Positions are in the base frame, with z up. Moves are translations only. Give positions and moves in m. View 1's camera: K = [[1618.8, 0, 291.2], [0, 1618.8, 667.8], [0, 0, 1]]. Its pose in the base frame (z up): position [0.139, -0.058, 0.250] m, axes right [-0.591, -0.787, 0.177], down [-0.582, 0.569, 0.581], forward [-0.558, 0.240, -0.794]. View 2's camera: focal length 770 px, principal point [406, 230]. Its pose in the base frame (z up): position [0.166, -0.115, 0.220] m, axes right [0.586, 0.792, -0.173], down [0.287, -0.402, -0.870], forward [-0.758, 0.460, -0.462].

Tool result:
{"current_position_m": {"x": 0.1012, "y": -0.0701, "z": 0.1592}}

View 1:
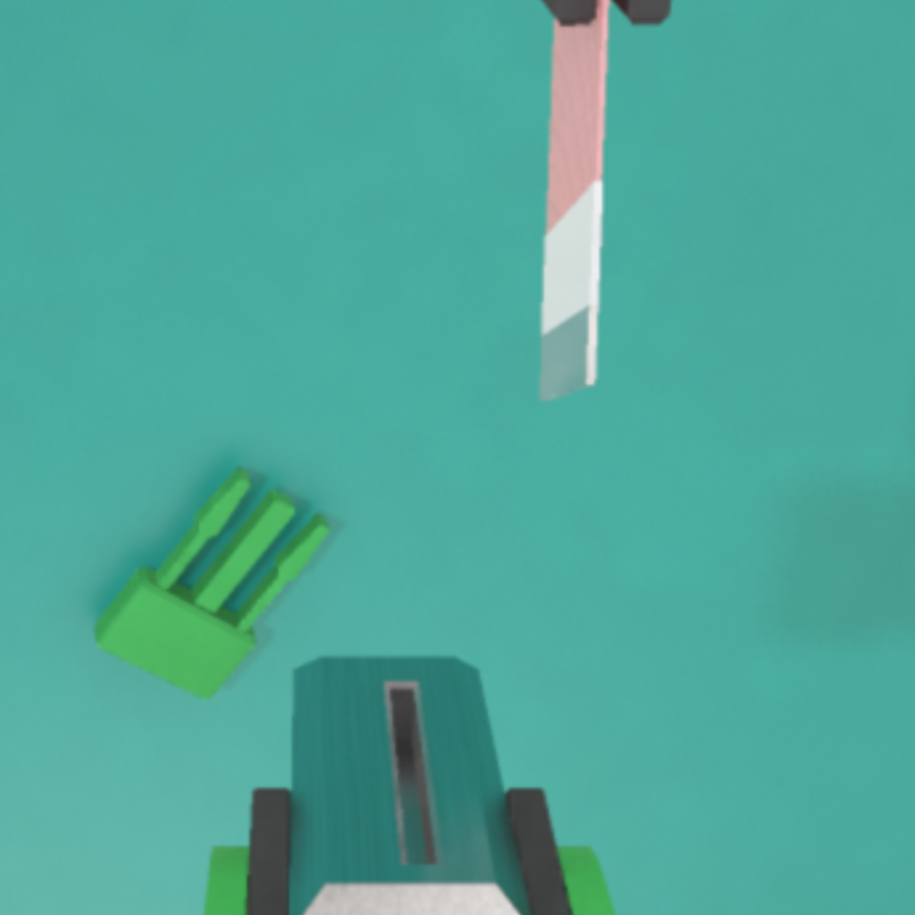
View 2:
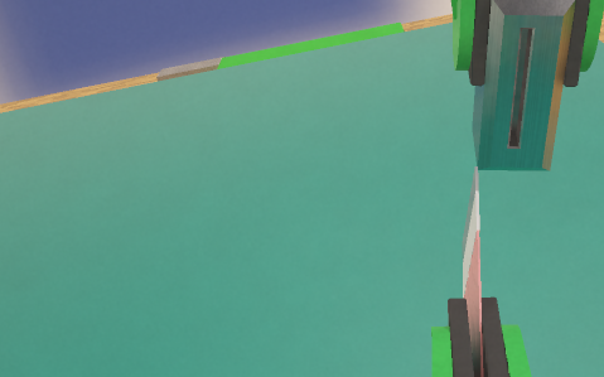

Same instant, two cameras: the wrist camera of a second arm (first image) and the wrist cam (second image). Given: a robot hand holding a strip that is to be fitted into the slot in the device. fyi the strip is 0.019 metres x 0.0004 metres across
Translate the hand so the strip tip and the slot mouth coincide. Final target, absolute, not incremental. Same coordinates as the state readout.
{"x": 0.0933, "y": -0.0511, "z": 0.1688}
